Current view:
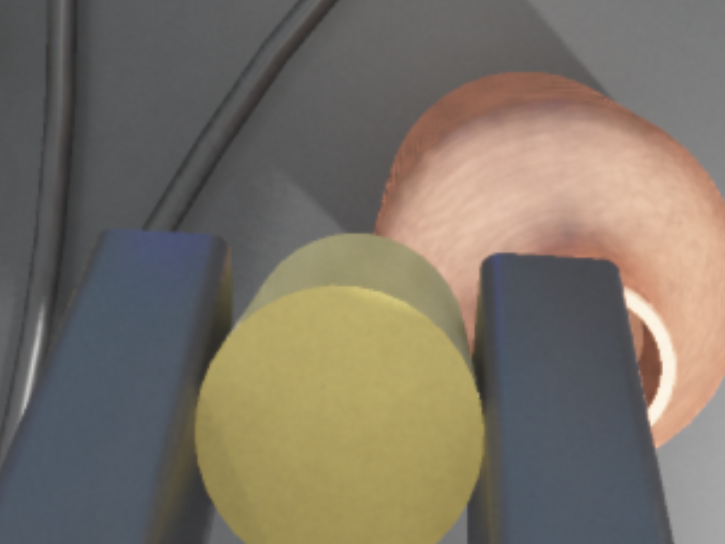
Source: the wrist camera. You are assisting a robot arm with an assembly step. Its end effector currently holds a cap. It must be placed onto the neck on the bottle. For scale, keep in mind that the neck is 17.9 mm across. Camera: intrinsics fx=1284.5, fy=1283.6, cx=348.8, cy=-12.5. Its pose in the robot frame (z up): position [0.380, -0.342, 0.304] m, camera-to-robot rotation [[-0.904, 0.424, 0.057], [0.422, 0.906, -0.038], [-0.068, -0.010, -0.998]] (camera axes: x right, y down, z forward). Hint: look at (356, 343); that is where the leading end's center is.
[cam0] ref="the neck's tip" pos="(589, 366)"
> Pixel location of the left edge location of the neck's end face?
(502, 373)
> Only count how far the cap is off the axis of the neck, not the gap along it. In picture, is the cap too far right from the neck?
No
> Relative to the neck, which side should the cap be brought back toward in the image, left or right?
Right
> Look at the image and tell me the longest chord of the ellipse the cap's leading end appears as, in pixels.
224 px
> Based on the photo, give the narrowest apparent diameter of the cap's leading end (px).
218 px
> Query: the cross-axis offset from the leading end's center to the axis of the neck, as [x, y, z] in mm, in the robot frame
[-20.6, 12.4, 0.0]
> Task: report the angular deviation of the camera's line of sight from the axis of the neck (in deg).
17 degrees
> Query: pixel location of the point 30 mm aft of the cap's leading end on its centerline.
(339, 426)
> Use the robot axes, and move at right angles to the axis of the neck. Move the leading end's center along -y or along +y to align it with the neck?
+y
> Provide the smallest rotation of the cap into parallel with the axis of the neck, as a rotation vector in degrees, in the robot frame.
[-2, 2, 0]
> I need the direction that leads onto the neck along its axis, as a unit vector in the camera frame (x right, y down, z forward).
[0.07, 0.01, 1.00]
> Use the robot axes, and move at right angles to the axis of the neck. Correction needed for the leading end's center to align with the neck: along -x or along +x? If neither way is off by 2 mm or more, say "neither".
-x
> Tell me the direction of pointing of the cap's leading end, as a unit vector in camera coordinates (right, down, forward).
[0.05, 0.06, 1.00]
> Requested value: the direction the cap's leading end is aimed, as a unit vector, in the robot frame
[0.04, 0.04, -1.00]
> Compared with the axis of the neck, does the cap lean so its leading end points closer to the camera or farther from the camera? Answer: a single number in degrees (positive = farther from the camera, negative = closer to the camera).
3
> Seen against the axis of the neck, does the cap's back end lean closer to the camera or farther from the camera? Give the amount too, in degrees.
Closer, 3 degrees
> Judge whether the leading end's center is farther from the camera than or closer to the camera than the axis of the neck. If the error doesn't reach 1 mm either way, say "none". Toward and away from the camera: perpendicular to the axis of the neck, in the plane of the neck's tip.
Closer
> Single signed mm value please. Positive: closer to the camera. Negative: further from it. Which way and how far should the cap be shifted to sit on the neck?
-4.9
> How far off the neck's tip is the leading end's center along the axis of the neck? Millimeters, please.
2.4 mm
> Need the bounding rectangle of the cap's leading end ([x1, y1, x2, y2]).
[246, 232, 466, 456]
